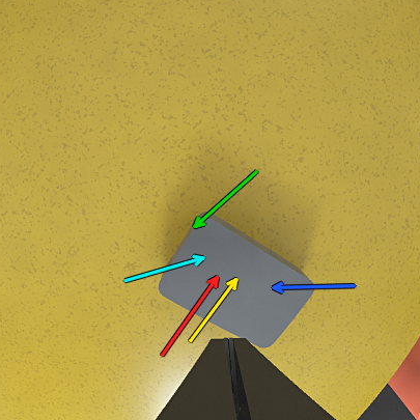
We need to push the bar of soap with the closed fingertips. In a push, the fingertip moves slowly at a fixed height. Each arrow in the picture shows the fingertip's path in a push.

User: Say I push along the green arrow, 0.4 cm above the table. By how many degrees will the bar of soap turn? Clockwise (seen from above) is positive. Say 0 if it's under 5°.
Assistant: -33
